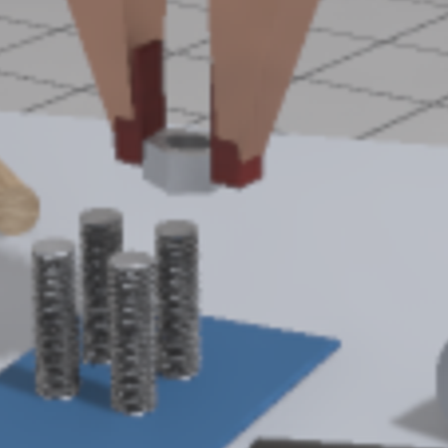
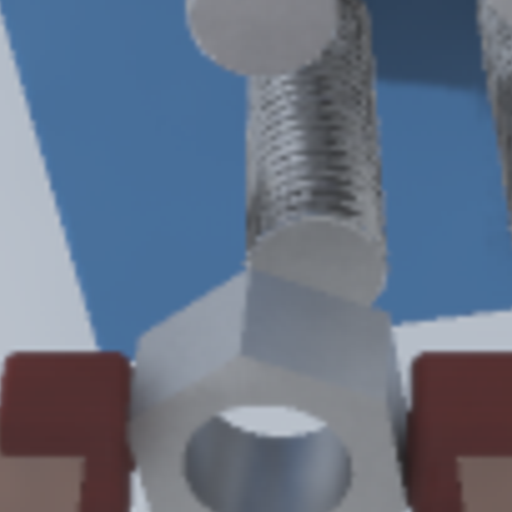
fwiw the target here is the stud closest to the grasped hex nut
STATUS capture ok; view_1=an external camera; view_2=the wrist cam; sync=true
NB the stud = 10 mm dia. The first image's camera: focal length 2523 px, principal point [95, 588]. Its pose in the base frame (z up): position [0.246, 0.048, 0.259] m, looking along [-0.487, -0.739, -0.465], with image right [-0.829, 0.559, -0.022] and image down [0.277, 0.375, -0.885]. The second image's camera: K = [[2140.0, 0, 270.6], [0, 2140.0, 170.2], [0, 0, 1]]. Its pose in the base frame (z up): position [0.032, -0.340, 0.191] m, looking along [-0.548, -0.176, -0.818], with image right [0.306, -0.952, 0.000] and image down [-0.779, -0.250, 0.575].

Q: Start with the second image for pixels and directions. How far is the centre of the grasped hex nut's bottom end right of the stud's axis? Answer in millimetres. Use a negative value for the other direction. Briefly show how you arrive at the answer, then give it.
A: Leading end at [276, 376], stud at [316, 274]
Gap along the axis ≈ 10.8 mm
Pushed straight on, it lands at [276, 273]
Its miss has a component of 40.5 px left
Scale that way ≈ 14.61 px/mm
Offset = 40.5 / 14.61 = 2.8 mm
Final answer: -2.8
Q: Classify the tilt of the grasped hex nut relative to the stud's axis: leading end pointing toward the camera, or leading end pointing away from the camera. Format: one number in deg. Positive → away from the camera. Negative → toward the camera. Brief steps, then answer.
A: Leading end at [276, 376]
10 mm back along its center line: [265, 486]
If it were straight, that would be at [276, 484]
The difference has a component of 1.7 px away from the camera
At about 12.12 px/mm, that's 1.7 / 12.12 = 0.1 mm
Its rear end leans asin(0.1 / 10) = 1° that way, so its leading end points toward the camera
Final answer: -1
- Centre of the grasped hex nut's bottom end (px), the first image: [186, 180]
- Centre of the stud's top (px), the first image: [176, 227]
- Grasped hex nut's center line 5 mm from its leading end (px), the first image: [187, 158]
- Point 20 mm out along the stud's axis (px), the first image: [175, 135]
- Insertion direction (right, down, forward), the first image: [0.02, 0.88, 0.47]
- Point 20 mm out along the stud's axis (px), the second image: [322, 476]
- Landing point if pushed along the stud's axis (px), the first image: [186, 229]
